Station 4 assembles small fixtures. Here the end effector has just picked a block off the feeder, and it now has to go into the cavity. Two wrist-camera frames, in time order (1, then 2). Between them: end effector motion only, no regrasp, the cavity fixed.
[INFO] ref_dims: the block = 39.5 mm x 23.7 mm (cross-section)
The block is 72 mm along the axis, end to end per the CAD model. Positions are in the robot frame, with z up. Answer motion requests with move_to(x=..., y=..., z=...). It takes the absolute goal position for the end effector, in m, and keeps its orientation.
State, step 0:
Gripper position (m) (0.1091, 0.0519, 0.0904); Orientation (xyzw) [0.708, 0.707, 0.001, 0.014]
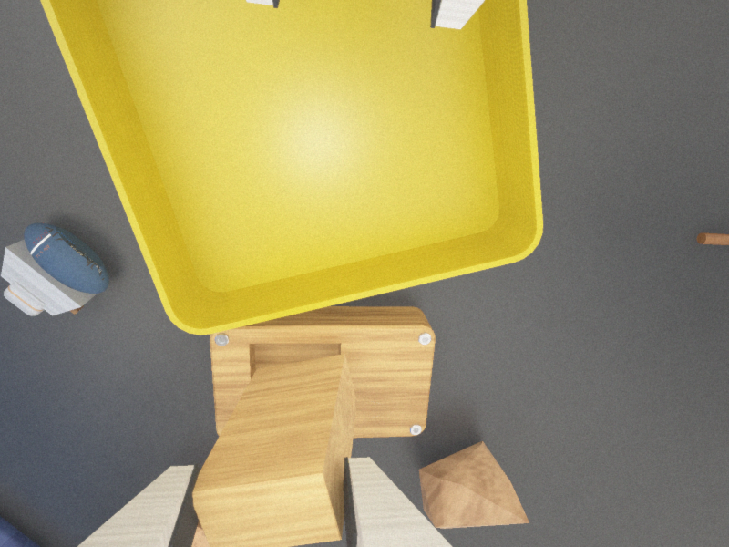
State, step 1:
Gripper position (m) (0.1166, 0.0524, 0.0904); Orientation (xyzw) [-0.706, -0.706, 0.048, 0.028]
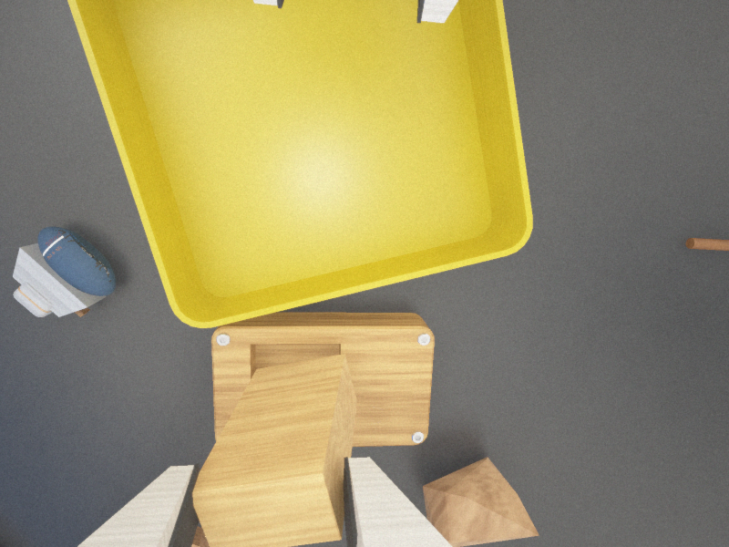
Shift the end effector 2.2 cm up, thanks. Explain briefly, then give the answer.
Now at (0.1166, 0.0524, 0.0904)
Move by (0.0000, 0.0000, 0.0220)
x: 0.1166 + 0.0000 = 0.1166
y: 0.0524 + 0.0000 = 0.0524
z: 0.0904 + 0.0220 = 0.1124
Answer: move_to(x=0.1166, y=0.0524, z=0.1124)

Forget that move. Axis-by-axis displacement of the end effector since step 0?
(0.0075, 0.0005, 0.0000)

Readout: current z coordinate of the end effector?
0.0904 m
